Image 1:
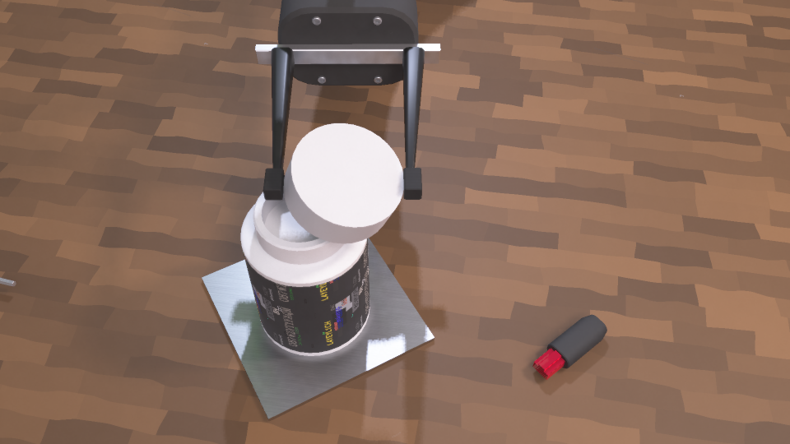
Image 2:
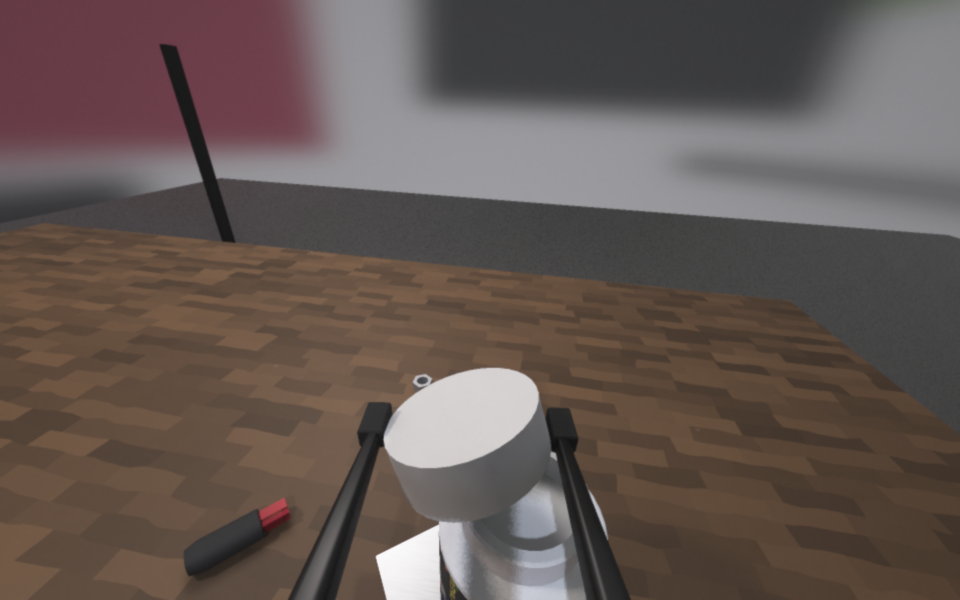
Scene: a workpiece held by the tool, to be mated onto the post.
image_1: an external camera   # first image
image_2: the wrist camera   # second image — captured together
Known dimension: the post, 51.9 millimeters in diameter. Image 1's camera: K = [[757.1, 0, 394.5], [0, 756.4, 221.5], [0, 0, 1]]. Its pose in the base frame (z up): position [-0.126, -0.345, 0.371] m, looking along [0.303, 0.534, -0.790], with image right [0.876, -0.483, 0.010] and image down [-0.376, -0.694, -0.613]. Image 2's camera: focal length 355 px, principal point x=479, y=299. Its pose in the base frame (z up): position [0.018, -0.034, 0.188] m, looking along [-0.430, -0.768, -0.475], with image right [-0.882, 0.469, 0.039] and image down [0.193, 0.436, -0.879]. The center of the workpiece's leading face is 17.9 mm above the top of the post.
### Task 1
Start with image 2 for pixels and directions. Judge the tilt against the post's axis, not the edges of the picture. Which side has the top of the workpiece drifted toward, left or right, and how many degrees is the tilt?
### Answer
Left, 19.1°
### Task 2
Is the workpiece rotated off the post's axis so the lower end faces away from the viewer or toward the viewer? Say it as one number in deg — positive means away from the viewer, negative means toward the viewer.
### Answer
-10.1
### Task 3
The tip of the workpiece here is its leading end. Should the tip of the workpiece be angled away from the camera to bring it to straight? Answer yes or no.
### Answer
yes
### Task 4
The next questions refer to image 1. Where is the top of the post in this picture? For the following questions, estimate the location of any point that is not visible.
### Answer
x=301, y=210
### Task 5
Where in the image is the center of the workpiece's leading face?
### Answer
x=338, y=192
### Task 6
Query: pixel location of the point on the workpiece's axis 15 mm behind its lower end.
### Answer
x=345, y=179
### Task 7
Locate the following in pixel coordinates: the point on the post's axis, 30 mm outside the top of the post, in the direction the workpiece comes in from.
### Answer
x=296, y=173
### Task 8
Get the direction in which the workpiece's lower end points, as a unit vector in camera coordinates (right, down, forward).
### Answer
[-0.31, 0.40, 0.86]
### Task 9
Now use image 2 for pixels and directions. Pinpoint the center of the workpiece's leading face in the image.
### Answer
x=476, y=455
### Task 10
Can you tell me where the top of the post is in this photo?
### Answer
x=526, y=492
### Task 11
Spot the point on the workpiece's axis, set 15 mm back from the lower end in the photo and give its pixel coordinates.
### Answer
x=465, y=422
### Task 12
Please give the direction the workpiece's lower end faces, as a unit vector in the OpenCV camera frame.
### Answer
[0.26, 0.93, 0.26]
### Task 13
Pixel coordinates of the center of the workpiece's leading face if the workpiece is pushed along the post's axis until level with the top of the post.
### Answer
x=474, y=485
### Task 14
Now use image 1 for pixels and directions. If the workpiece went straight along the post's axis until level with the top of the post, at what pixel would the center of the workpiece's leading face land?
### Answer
x=340, y=214
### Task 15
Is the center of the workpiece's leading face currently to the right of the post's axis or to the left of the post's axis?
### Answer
right
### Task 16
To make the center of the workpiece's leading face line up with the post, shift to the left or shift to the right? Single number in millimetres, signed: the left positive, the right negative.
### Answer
20.2
